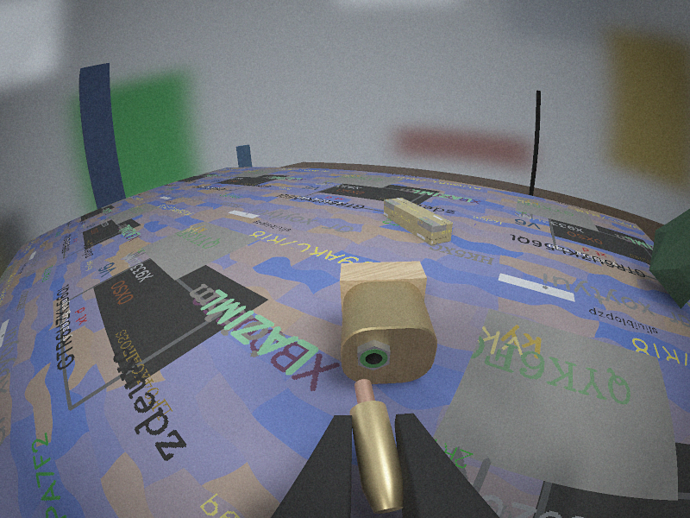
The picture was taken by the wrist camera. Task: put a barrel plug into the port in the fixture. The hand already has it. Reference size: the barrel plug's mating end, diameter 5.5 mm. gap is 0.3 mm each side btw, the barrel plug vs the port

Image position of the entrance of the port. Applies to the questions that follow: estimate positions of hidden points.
[373, 358]
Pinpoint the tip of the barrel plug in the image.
[362, 382]
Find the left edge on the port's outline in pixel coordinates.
[365, 359]
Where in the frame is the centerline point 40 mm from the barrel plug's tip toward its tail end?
[386, 501]
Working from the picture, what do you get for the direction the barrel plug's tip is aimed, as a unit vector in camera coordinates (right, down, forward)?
[-0.11, -0.47, 0.87]
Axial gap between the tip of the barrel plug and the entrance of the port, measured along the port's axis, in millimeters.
11.0 mm
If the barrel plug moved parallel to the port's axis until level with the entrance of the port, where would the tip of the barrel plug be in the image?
[361, 358]
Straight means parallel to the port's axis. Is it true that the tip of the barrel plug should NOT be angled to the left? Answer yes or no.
yes
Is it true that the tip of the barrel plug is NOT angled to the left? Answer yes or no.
no
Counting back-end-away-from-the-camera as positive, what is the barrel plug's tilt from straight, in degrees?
2 degrees
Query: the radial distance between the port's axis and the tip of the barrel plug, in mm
4.3 mm
